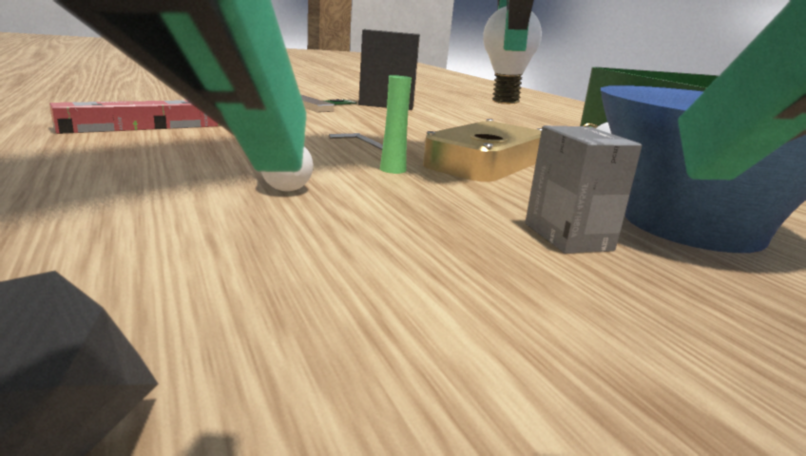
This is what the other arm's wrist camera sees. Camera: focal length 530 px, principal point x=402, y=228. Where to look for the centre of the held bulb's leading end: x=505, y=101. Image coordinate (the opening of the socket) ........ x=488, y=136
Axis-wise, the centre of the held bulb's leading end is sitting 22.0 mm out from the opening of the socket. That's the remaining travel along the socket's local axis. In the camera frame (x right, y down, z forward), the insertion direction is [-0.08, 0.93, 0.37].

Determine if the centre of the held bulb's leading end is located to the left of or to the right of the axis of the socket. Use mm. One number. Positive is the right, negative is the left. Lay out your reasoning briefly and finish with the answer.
Leading end at x=505, y=101, socket at x=488, y=136
Gap along the axis ≈ 22.0 mm
Pushed straight in, it lands at x=500, y=137
Its miss has a component of 11.8 px to the right
Scale that way ≈ 1.65 px/mm
Offset = 11.8 / 1.65 = 7.2 mm
Answer: 7.2
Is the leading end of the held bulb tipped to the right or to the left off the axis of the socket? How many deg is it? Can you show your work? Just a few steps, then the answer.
Leading end at x=505, y=101
20 mm back along its center line: x=509, y=66
If it were straight, that would be at x=511, y=66
The difference has a component of 2.0 px to the left
At about 1.74 px/mm, that's 2.0 / 1.74 = 1.1 mm
Its top leans asin(1.1 / 20) = 3° that way, so its leading end points to the right
Answer: Right, 3 degrees
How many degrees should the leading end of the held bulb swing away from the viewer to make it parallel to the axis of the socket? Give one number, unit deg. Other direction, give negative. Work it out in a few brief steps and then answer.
If it were straight, the held bulb would be seen about 83° from end-on
It's seen about 78° from end-on
Its top leans 83 - 78 = 5° toward the viewer, so its leading end points away from the viewer
Answer: -5
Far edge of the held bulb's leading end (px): x=506, y=98
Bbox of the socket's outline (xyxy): [474, 133, 503, 140]
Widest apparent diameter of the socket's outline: 29 px
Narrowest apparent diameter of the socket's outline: 6 px
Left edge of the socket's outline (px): x=474, y=135
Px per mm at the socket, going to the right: 1.6
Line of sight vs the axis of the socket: 79 degrees
